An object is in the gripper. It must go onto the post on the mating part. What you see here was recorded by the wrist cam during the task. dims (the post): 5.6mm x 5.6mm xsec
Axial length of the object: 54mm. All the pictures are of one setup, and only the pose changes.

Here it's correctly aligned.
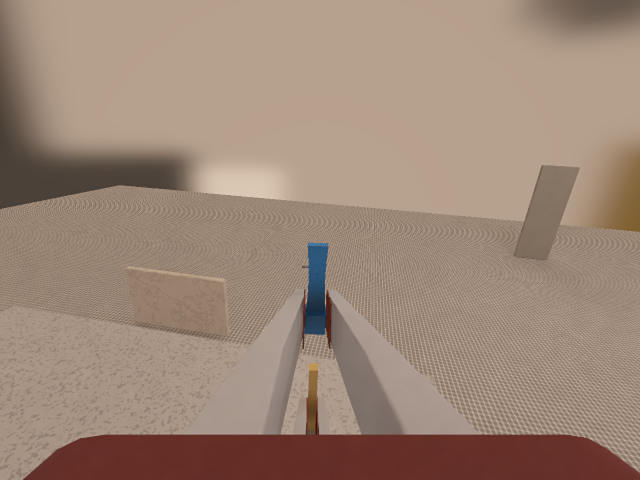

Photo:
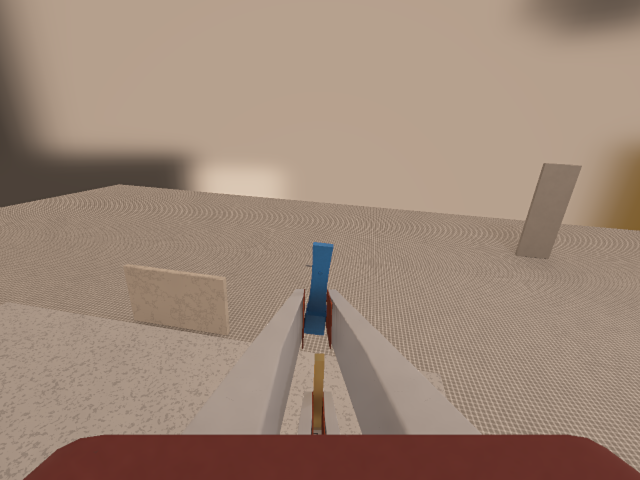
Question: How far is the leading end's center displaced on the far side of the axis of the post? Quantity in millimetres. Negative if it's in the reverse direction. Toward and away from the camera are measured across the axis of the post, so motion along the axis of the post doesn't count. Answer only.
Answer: +10.5

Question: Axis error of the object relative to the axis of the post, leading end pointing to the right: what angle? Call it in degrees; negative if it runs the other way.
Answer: -3

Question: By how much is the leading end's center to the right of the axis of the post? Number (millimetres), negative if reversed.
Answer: -3.7

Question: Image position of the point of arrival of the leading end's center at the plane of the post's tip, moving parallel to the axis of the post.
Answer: (313, 344)

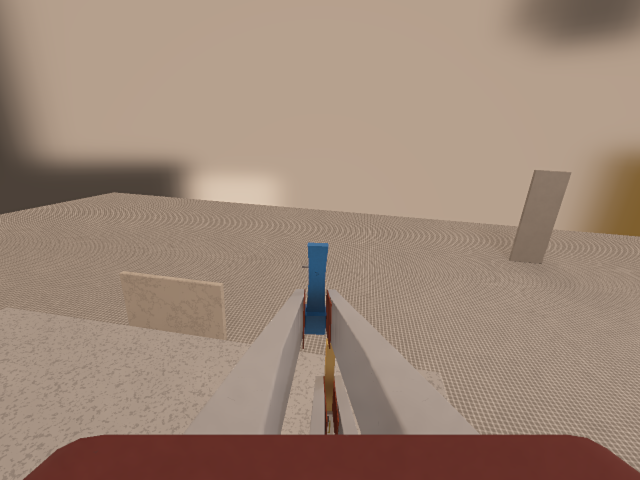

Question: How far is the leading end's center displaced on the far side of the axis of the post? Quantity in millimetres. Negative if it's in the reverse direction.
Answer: -1.8

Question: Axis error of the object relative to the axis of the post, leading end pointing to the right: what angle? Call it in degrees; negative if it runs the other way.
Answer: 0

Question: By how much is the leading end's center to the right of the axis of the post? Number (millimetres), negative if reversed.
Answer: -10.1

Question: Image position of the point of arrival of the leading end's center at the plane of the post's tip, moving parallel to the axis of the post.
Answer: (314, 342)

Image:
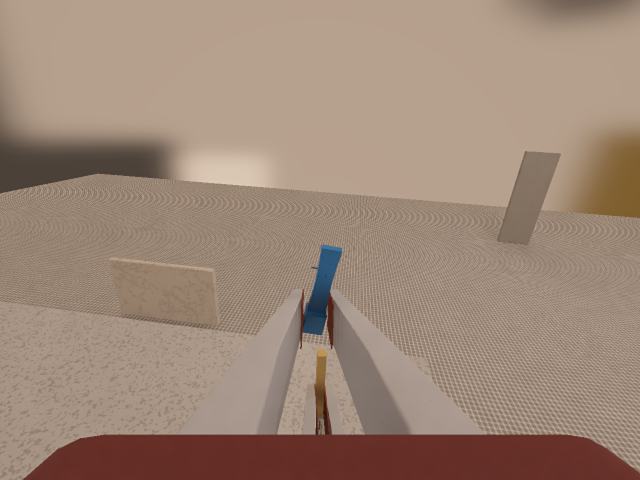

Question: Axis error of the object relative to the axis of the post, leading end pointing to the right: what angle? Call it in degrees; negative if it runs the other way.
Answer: -10

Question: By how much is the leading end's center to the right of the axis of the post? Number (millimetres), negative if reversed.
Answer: -6.7

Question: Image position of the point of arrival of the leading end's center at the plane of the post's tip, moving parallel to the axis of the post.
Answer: (311, 352)

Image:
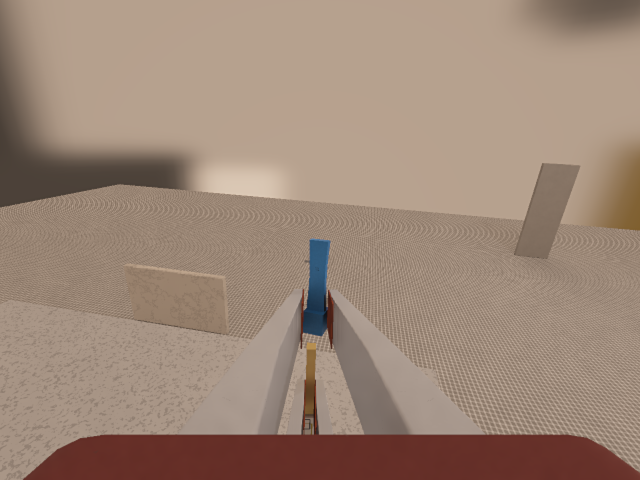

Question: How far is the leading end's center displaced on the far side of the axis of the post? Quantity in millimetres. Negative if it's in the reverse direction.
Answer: -0.9

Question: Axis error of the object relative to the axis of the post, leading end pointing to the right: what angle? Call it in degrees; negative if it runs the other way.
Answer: -1

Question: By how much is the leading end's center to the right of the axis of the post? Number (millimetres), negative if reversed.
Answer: +2.0

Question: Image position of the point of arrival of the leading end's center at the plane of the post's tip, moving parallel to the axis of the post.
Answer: (314, 347)

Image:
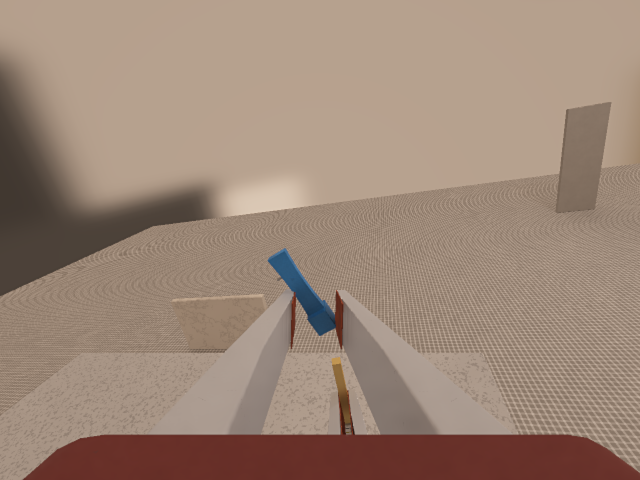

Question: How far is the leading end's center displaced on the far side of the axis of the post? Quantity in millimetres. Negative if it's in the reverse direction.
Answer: -5.6

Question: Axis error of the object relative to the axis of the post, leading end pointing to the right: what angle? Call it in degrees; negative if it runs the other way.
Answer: +20

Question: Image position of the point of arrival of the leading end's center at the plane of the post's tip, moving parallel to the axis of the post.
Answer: (336, 367)

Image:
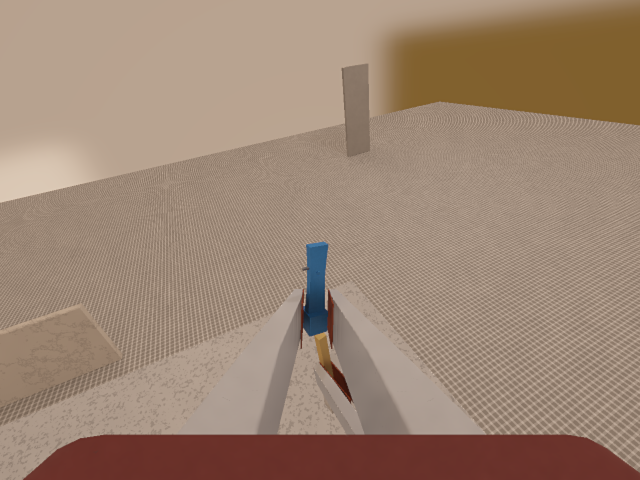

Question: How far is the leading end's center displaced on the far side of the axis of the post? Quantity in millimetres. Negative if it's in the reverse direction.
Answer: -3.0

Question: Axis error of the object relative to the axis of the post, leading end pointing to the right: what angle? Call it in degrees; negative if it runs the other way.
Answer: -11

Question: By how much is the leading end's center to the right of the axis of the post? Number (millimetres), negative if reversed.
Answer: -2.6

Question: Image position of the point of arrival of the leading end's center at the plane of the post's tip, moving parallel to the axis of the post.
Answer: (316, 339)

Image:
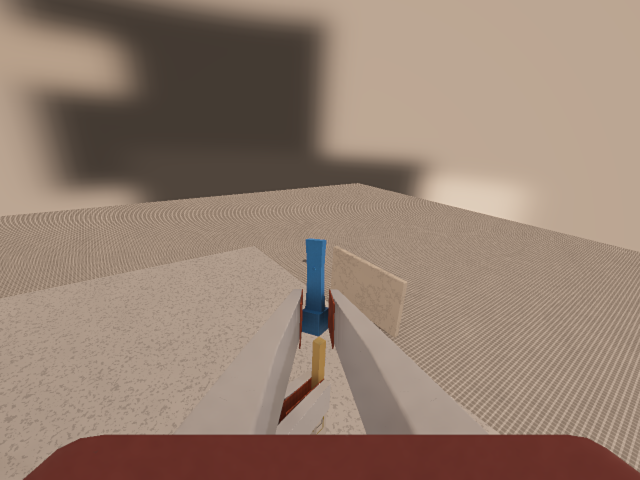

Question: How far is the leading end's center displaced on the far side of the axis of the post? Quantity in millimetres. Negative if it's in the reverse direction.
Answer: -0.1

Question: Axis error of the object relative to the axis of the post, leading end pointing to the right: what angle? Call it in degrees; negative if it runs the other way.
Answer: +2

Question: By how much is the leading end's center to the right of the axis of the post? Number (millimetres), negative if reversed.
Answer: -2.9

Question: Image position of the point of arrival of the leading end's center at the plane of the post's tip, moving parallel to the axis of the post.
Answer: (314, 340)
